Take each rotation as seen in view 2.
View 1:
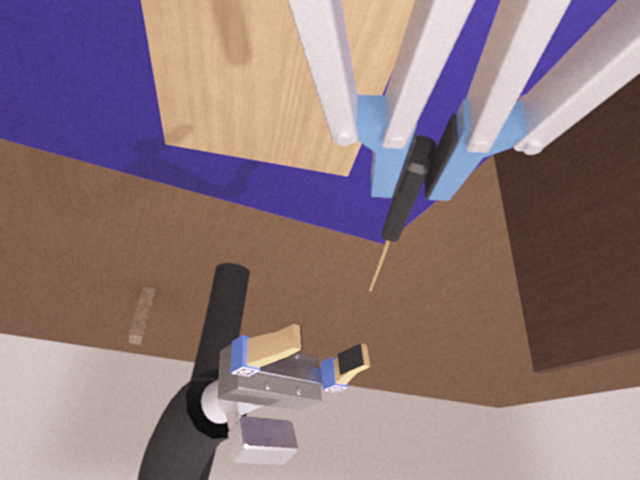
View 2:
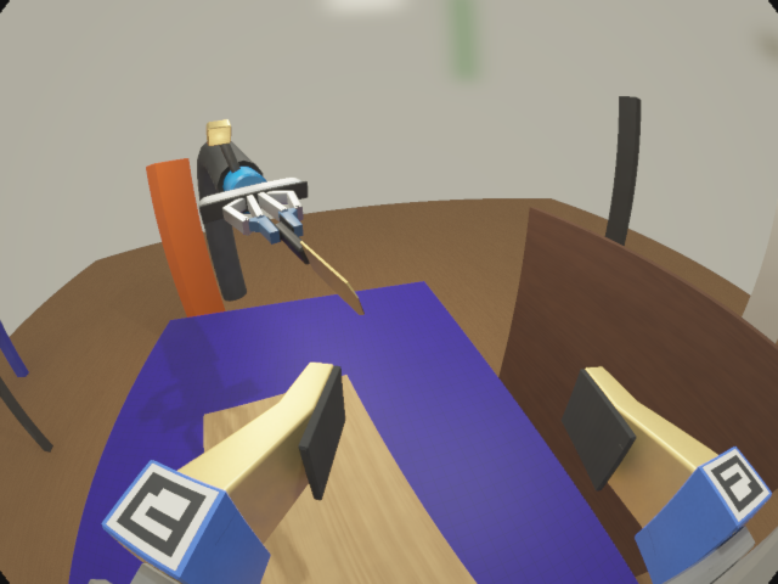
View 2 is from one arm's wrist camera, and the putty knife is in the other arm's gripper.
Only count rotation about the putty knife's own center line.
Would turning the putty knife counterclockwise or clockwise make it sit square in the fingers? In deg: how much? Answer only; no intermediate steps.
clockwise, 17°
